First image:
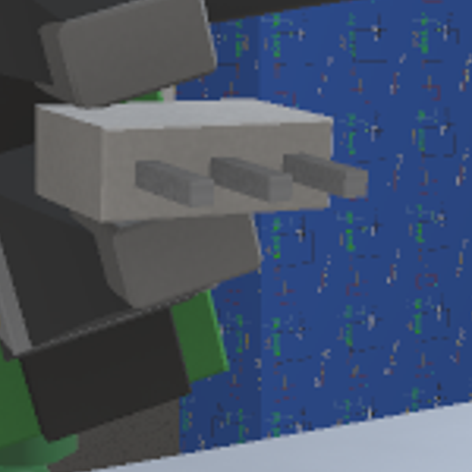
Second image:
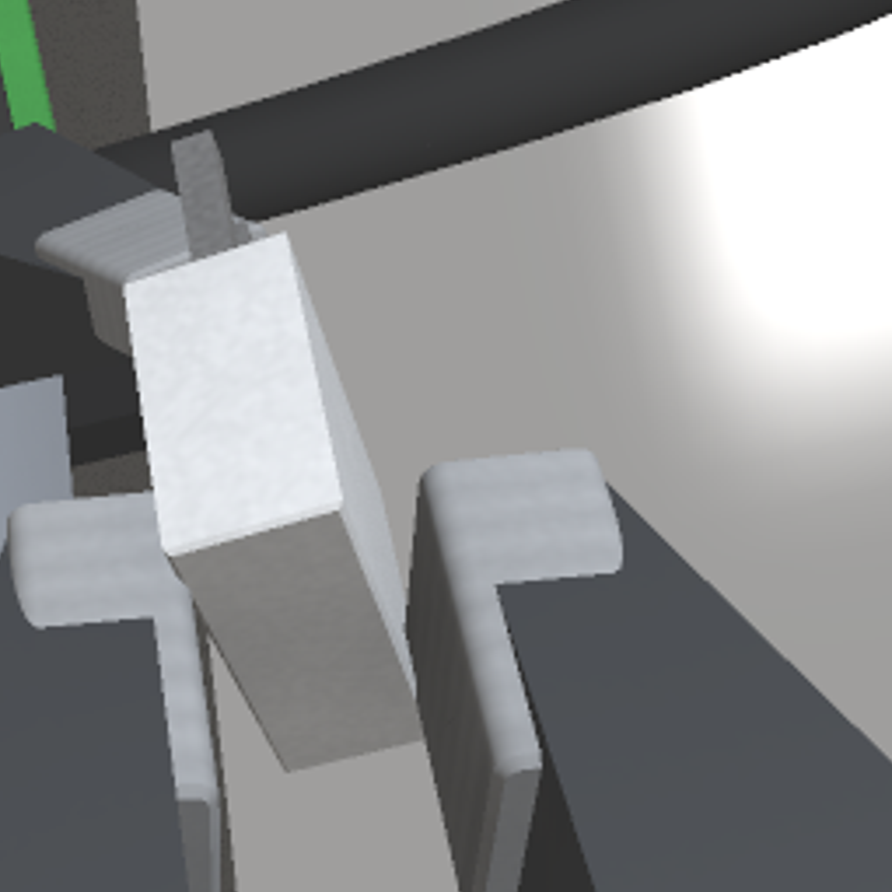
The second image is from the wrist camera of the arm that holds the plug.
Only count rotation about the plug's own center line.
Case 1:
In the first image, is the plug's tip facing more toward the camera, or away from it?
toward

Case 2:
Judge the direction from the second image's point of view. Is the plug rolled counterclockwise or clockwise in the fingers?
counterclockwise

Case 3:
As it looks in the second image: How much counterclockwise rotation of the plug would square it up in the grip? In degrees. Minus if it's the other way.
-16

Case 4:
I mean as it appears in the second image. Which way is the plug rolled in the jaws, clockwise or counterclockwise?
counterclockwise

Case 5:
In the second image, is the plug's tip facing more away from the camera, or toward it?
away
